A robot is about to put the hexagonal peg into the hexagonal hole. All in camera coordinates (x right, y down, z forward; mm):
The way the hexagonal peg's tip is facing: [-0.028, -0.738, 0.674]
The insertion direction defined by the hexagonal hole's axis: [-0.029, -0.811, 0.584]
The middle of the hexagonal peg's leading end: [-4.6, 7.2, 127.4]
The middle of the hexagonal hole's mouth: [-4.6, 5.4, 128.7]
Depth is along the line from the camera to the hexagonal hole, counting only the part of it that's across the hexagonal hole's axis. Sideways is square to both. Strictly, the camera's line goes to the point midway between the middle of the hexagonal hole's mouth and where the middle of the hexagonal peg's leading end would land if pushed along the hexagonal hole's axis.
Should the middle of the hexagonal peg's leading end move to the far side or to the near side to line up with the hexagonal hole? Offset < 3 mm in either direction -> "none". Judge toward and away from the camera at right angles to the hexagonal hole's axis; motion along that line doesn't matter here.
none

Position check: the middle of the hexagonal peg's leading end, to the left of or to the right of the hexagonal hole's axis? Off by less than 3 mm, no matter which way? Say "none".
none

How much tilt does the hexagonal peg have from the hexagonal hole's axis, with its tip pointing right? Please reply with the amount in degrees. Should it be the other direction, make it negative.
0.2

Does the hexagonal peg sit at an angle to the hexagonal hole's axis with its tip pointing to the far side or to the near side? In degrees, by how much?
6.7° to the far side
